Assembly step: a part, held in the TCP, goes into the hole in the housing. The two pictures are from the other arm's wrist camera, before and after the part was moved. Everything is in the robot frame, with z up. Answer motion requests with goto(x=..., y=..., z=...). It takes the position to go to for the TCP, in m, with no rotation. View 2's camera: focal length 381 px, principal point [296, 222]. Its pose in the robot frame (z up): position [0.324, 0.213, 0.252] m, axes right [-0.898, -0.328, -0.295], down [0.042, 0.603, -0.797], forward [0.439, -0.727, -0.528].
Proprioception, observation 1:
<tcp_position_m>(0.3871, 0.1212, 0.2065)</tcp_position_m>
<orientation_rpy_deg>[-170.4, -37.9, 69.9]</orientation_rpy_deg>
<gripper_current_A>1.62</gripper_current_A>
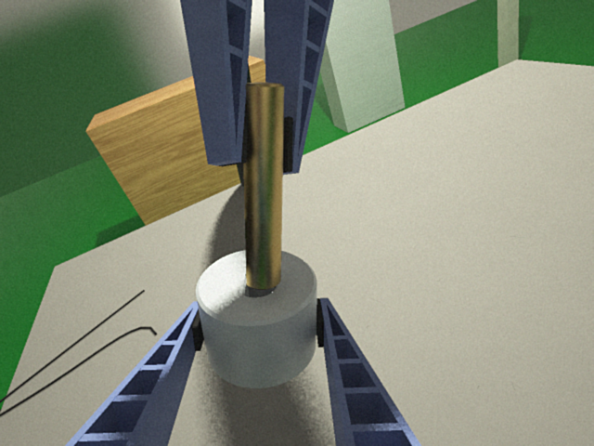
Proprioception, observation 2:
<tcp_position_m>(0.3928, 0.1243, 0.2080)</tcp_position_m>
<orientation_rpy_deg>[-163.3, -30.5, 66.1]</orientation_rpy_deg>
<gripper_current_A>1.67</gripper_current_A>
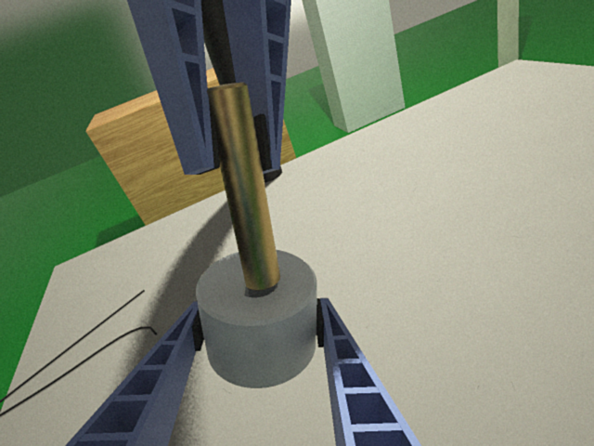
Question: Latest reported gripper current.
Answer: 1.67 A
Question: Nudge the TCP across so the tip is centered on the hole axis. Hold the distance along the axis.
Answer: goto(x=0.3959, y=0.1226, z=0.2085)
